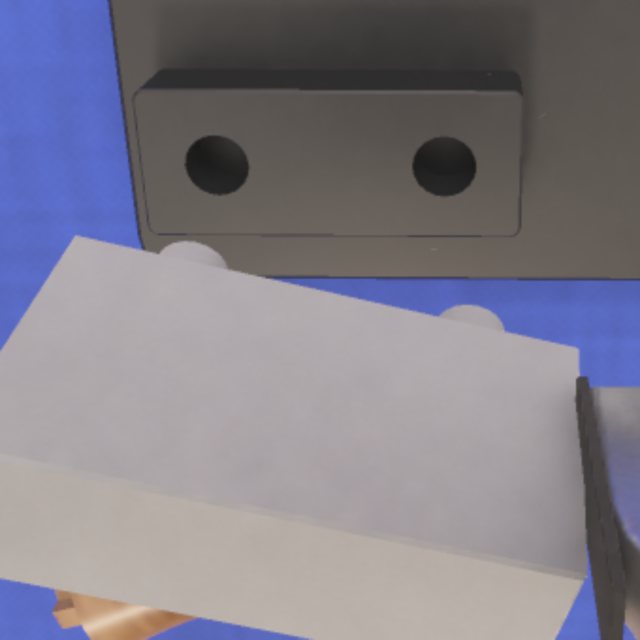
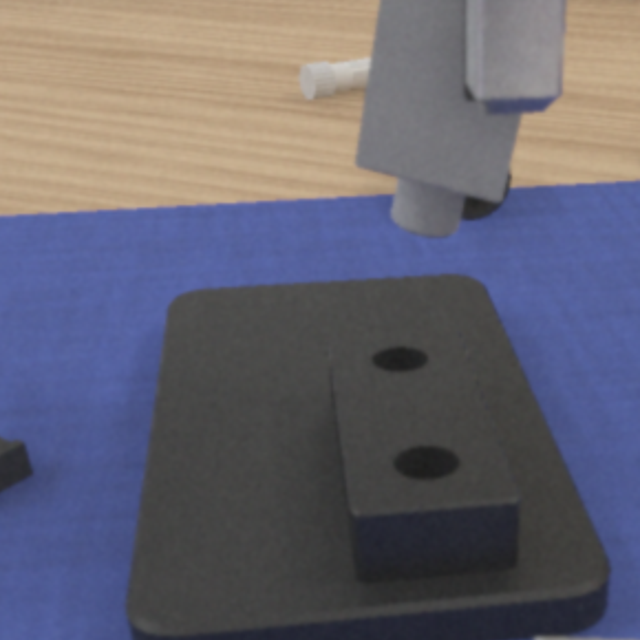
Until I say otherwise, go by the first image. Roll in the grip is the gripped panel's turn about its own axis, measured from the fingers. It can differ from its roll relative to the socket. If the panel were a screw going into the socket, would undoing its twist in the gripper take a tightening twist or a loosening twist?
It would take a loosening twist of 14 degrees.
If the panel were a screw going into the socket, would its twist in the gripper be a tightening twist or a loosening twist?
It would be a tightening twist of 14 degrees.
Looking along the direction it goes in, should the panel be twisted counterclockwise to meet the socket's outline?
Yes.
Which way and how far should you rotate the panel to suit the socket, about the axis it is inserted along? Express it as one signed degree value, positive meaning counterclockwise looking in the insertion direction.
+14°
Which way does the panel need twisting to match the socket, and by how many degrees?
Counterclockwise, 14°
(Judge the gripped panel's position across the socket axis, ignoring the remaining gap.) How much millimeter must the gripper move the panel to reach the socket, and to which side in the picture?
5.4 mm to the left
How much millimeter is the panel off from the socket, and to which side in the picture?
5.4 mm to the right
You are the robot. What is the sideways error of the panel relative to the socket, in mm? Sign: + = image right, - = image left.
+5.4 mm
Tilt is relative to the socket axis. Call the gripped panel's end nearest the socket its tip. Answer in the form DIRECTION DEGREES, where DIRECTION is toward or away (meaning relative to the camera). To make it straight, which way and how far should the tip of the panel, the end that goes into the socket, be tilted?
away 12
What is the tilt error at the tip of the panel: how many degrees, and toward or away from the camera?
12° toward the camera
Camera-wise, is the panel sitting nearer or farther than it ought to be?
farther
